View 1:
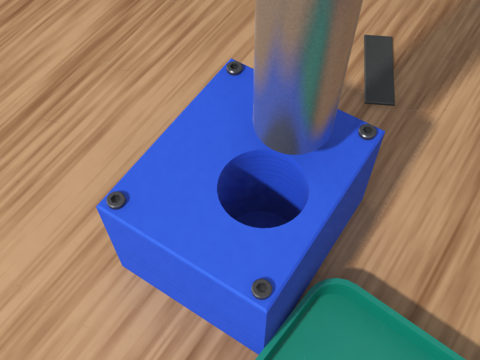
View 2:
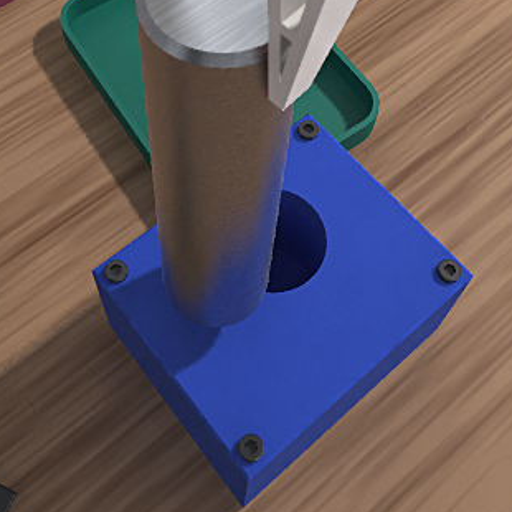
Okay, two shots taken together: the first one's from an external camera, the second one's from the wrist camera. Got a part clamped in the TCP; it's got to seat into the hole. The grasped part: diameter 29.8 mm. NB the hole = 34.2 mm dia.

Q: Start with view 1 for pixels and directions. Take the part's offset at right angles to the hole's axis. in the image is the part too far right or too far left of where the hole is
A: too far right
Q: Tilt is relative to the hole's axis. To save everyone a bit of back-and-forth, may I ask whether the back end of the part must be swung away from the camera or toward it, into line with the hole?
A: Away
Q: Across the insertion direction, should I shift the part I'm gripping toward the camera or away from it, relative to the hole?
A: I should shift it toward the camera.
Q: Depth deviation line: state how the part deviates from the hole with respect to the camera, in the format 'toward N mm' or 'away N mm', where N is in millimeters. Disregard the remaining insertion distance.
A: away 22.1 mm
